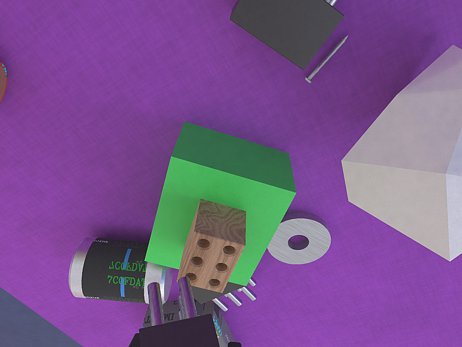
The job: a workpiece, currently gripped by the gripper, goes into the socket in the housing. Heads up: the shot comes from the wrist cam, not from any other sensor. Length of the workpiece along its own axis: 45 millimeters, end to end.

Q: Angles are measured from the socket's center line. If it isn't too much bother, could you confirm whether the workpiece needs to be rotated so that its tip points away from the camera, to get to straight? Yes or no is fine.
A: Yes
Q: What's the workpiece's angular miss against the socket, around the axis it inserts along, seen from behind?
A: 12.9 degrees counterclockwise
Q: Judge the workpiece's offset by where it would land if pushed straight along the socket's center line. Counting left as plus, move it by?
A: -15 mm
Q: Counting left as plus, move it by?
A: -15 mm
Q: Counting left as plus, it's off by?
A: 15 mm
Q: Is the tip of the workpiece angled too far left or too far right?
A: Too far left
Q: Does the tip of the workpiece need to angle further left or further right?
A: Further right
